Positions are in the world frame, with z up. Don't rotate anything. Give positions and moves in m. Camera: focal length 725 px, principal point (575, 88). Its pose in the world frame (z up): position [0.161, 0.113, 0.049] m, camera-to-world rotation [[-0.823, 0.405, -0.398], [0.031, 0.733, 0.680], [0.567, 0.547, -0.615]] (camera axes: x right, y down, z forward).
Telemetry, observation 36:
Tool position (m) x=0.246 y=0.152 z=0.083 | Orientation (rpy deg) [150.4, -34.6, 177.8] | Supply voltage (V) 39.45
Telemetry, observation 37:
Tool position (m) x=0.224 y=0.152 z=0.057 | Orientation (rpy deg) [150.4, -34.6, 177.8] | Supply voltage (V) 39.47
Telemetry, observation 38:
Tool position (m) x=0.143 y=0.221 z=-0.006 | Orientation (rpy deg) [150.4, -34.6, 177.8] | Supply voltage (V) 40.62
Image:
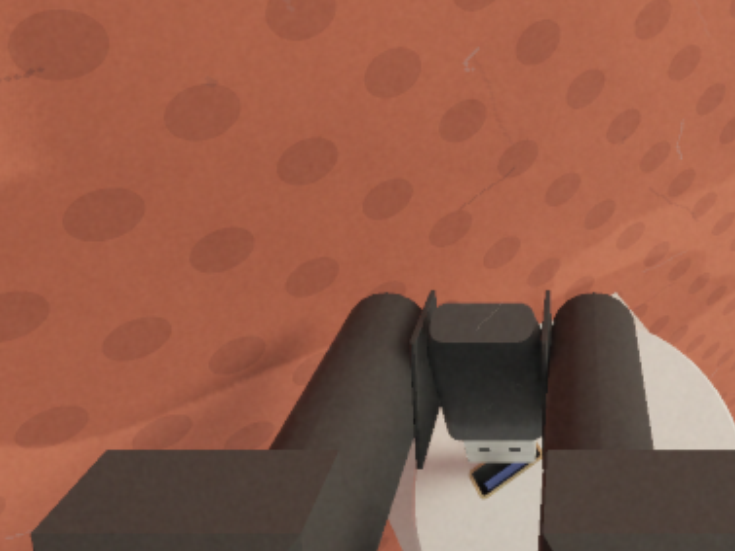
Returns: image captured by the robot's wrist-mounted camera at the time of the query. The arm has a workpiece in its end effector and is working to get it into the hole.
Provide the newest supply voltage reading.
40.62 V

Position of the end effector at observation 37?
x=0.224 y=0.152 z=0.057

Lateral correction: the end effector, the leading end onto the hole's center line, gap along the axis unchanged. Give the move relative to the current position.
x=0.000 y=0.000 z=0.001
